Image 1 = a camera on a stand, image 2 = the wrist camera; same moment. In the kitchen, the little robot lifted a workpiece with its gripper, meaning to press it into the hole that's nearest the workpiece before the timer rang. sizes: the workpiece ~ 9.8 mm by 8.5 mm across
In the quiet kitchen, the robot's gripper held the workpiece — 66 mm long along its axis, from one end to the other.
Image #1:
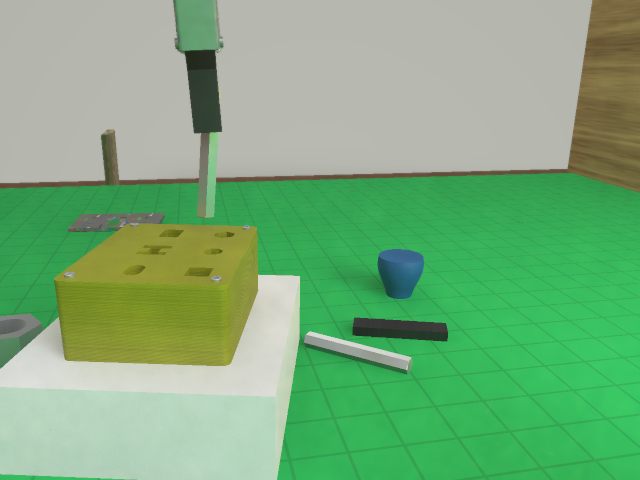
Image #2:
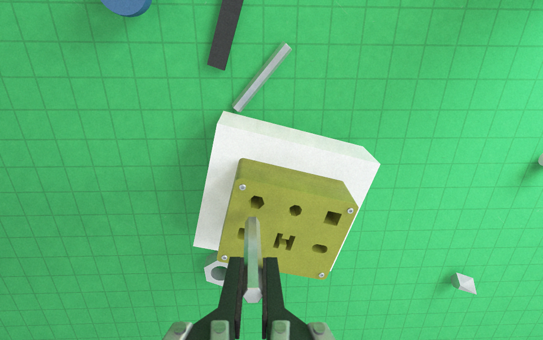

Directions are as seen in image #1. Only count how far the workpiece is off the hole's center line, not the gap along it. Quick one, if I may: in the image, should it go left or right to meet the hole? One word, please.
right

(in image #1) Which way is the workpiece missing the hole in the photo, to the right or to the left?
It's missing it to the left.

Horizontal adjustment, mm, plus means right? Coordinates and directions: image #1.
9.3 mm

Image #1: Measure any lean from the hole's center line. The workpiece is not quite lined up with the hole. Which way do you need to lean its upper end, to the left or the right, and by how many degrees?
To the left, 5°

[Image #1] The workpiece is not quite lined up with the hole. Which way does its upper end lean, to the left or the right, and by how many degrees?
To the right, 5°

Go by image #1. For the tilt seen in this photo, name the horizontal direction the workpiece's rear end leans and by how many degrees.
Right, 5°

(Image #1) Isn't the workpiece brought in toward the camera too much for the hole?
No

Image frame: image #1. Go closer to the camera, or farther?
Closer.

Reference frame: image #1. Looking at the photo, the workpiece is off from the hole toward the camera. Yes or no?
No
